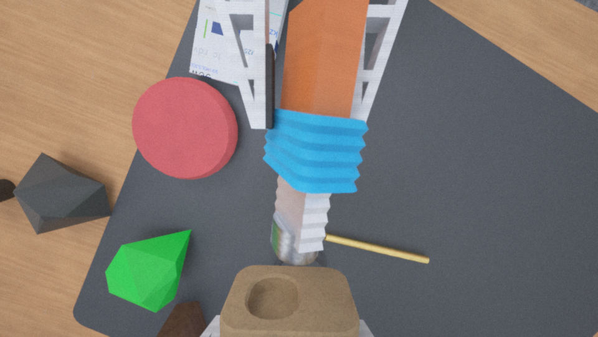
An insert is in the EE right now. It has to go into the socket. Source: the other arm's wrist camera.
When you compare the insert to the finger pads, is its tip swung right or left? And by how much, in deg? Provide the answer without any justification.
Left, 6°
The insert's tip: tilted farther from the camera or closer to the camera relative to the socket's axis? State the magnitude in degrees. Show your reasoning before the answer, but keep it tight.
If it were straight, the insert would be seen about 63° from end-on
It's seen about 58° from end-on
Its rear end leans 63 - 58 = 5° closer to the camera, so its tip points farther from the camera
Answer: Farther, 5°
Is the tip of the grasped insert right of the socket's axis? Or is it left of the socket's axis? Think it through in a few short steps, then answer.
Tip at (293, 248), socket at (273, 293)
Gap along the axis ≈ 15.1 mm
Pushed straight in, it lands at (291, 293)
Its miss has a component of 17.7 px right
Scale that way ≈ 3.22 px/mm
Offset = 17.7 / 3.22 = 5.5 mm
Answer: Right
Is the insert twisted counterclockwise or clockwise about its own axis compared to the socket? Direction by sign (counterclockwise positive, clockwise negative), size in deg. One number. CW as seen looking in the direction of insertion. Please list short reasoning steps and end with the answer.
Across its tip, its midline runs from (274, 251) to (311, 246)
Matched to the socket, that would run from (273, 246) to (312, 250)
So it's rolled about 22° counterclockwise
Answer: 22
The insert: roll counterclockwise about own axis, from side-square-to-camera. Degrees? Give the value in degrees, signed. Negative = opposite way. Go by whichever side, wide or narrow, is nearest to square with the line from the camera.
25
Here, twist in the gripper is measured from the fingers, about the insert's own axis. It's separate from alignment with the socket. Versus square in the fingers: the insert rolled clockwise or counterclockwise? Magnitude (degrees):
Counterclockwise, 22°
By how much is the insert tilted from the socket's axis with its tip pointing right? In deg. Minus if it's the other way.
-4
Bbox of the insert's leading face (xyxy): [271, 234, 316, 265]
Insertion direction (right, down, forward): [-0.04, 0.99, 0.16]
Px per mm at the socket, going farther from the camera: 2.2
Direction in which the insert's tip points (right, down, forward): [-0.12, 0.96, 0.24]
